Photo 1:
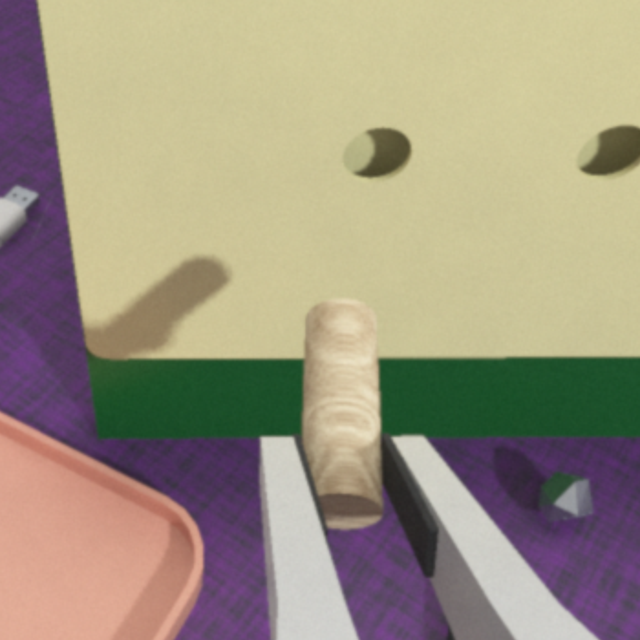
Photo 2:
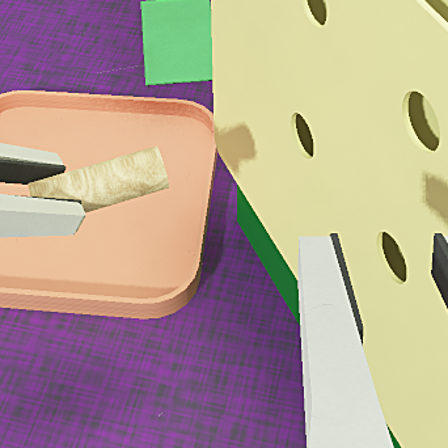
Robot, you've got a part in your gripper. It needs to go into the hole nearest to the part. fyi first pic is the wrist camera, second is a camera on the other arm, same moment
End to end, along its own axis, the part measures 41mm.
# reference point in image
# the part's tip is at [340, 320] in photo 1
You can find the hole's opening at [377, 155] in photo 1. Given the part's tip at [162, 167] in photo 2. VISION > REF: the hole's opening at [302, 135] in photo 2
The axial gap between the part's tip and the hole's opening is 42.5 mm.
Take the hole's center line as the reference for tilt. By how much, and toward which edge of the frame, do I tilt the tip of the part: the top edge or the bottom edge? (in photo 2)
2° toward the top edge
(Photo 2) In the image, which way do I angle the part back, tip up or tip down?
Tip up
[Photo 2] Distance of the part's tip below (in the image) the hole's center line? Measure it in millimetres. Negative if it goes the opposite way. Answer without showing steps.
-4.6
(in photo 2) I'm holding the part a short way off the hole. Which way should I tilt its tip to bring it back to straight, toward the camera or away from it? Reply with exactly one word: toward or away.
away
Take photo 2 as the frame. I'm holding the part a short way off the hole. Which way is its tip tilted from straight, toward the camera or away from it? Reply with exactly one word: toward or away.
toward
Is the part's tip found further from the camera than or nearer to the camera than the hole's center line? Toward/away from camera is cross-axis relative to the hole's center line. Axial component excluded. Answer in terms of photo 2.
Further
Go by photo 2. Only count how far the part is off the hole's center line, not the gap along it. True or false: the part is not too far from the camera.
False
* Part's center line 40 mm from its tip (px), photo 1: [341, 506]
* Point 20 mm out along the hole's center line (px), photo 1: [391, 216]
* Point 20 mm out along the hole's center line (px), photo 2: [244, 155]
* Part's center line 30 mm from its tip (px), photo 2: [69, 194]
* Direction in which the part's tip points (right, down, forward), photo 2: [0.95, -0.28, 0.15]
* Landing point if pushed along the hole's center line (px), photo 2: [283, 126]
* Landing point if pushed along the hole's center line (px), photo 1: [318, 180]
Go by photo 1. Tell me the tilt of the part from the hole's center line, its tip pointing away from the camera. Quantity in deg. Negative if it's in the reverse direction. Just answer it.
-2
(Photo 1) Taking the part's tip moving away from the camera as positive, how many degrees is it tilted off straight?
-2°
